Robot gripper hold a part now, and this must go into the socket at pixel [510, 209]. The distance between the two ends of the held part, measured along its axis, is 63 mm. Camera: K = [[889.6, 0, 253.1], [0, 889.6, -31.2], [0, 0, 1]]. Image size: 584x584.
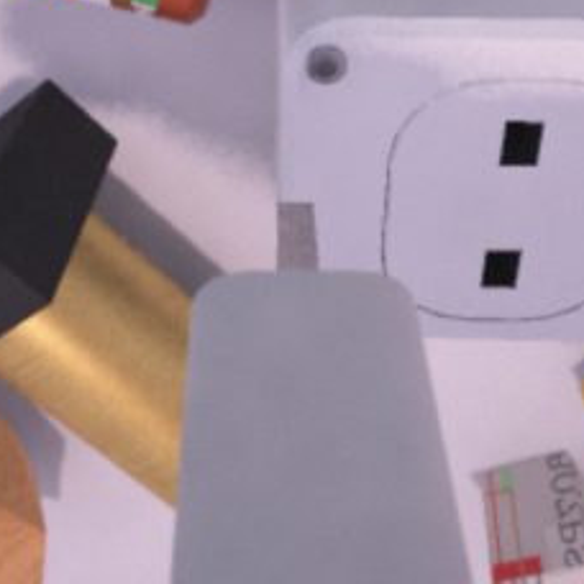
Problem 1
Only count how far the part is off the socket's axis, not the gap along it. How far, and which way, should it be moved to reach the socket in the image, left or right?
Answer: 28.6 mm right
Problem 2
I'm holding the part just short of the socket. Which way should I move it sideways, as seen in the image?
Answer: Right.
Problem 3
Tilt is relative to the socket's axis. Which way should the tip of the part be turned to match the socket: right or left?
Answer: Right
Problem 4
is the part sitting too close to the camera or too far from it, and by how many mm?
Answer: too close to the camera, 8.7 mm
